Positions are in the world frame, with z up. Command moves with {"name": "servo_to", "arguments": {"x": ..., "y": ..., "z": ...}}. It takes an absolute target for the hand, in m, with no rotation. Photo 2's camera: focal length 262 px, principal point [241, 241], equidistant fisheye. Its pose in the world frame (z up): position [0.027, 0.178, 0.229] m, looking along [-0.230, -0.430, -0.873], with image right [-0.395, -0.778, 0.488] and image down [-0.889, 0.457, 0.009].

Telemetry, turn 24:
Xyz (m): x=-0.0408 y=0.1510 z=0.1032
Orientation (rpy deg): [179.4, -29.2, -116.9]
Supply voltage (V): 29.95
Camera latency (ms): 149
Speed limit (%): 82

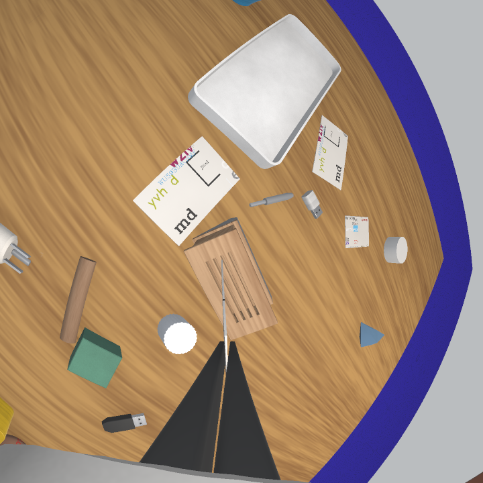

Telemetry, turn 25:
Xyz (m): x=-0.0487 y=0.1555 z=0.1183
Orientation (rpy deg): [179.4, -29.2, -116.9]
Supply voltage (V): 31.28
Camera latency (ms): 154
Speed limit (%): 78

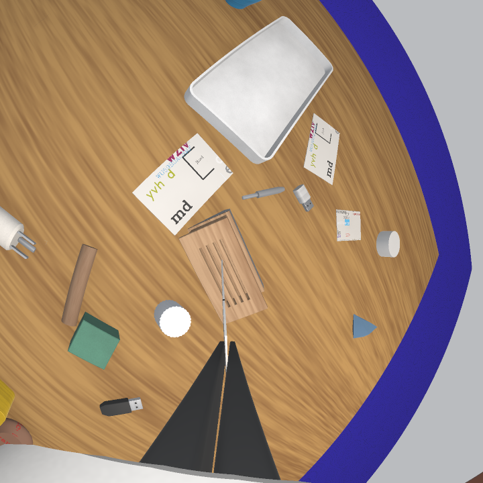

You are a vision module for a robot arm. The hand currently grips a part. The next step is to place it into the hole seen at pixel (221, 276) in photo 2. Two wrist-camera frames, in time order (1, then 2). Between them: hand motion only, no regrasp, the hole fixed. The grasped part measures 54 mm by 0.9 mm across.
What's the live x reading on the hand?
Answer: -0.0487 m
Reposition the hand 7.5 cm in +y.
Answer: {"name": "servo_to", "arguments": {"x": -0.0487, "y": 0.2305, "z": 0.1183}}
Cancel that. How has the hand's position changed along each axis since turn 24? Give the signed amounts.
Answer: x=-0.0079 y=0.0045 z=0.0151
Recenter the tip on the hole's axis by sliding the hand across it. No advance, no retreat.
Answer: {"name": "servo_to", "arguments": {"x": -0.0431, "y": 0.1556, "z": 0.1182}}
